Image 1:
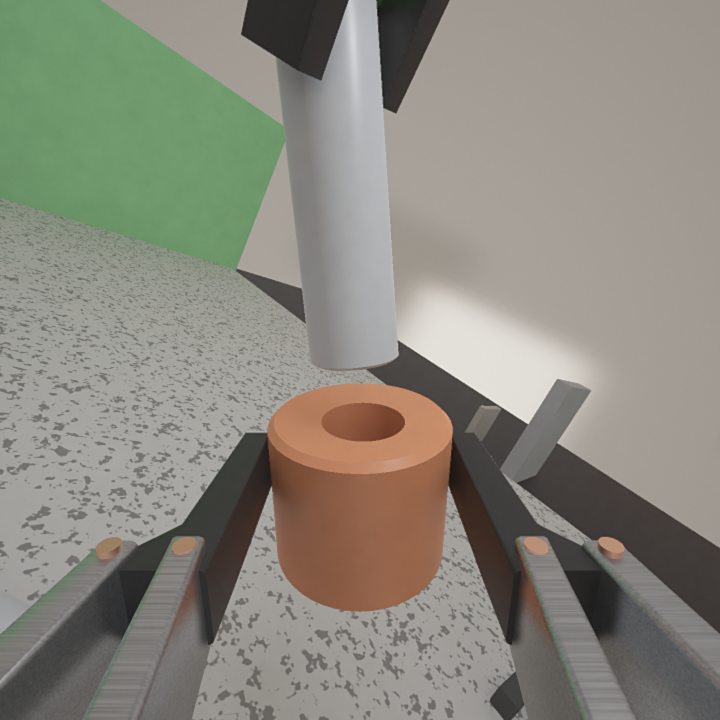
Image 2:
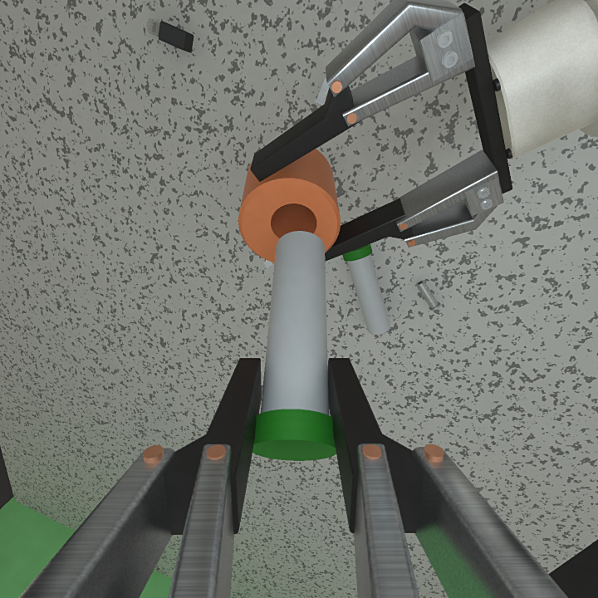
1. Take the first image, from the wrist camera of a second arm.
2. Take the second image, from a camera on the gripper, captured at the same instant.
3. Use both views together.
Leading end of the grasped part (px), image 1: (354, 360)
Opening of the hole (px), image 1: (363, 420)
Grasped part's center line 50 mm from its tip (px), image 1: (338, 182)
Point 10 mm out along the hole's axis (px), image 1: (363, 391)
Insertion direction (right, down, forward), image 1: [0.00, 0.95, 0.32]
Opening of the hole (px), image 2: (293, 224)
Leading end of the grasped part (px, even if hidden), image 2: (300, 248)
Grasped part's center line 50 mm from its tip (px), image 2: (297, 326)
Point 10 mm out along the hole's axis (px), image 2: (293, 234)
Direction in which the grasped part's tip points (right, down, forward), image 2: [0.03, -0.80, 0.60]
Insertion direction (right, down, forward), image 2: [-0.01, -0.73, 0.69]
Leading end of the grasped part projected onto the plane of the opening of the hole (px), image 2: (299, 225)
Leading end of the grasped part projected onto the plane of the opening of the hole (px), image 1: (354, 424)
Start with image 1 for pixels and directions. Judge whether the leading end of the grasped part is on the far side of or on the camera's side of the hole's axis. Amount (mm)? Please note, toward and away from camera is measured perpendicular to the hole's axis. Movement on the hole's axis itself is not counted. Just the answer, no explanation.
Camera's side, 2.6 mm
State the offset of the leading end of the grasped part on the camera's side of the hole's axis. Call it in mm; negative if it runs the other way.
2.6
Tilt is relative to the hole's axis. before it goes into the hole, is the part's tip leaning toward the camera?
yes
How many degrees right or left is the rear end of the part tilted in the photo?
5° left.
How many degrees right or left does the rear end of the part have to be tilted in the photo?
5° right.
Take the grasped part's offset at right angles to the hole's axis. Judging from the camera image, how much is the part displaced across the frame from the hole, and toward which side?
2.6 mm toward the left
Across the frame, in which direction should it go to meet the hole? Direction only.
right
